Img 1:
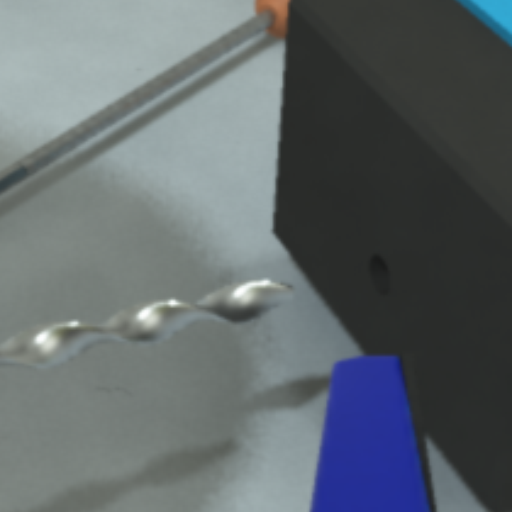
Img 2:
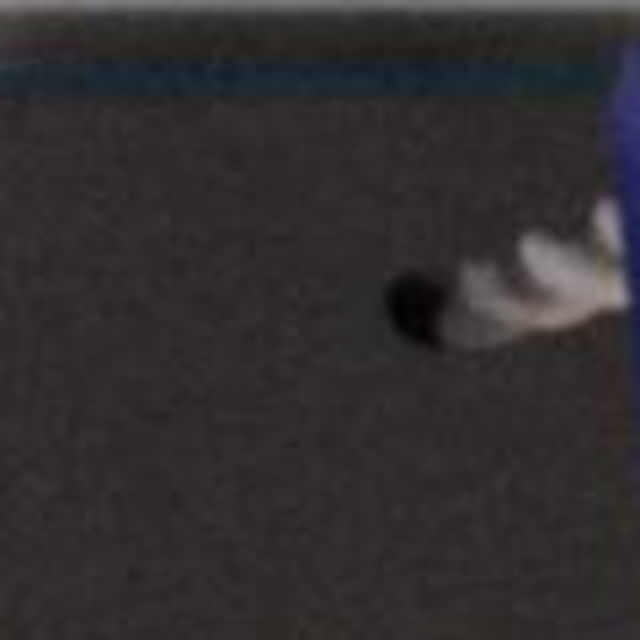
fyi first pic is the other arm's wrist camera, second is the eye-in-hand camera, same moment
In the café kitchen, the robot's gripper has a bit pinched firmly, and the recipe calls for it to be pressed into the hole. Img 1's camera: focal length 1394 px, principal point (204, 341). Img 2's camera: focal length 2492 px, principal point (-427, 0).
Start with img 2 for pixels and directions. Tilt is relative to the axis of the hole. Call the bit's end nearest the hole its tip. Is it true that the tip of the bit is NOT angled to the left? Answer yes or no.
yes
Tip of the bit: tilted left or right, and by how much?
Right by 4.9°
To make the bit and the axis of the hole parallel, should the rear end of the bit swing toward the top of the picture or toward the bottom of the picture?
up
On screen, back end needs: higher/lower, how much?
Higher, 6.9°
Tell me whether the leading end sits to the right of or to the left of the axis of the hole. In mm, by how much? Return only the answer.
left, 2 mm
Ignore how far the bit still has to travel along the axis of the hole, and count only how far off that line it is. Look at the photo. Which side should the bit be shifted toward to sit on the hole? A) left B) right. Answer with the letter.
B
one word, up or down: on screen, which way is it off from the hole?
down
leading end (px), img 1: (284, 294)
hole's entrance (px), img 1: (379, 275)
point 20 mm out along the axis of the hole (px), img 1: (240, 311)
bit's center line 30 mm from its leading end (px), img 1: (63, 342)
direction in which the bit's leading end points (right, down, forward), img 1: [0.87, -0.20, 0.45]
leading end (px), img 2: (470, 306)
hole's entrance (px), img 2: (426, 307)
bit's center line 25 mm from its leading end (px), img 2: (596, 261)
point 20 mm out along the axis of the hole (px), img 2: (532, 234)
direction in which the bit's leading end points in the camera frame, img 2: [0.10, 0.21, 0.97]
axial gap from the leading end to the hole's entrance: 15 mm
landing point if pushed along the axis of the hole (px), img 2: (394, 355)
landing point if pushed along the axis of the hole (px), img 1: (391, 266)
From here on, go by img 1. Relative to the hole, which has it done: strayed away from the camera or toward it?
toward
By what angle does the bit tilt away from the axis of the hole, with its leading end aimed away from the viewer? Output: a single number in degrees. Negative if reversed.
8.3
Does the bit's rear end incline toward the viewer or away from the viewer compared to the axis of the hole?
toward
